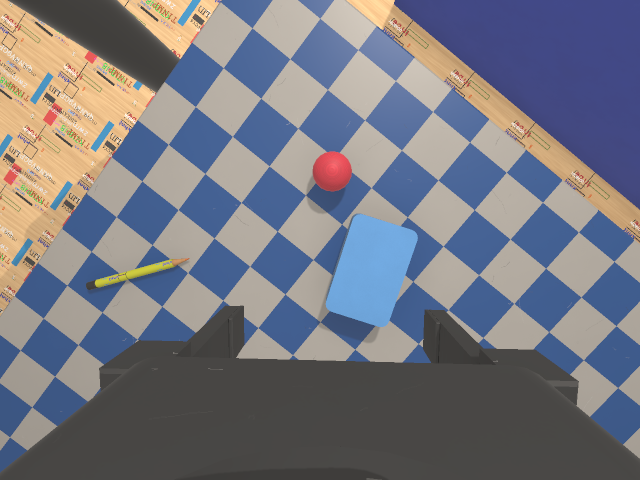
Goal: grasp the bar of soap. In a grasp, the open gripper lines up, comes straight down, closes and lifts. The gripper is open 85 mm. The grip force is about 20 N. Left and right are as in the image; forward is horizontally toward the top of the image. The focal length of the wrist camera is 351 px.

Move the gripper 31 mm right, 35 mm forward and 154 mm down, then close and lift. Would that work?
Yes.
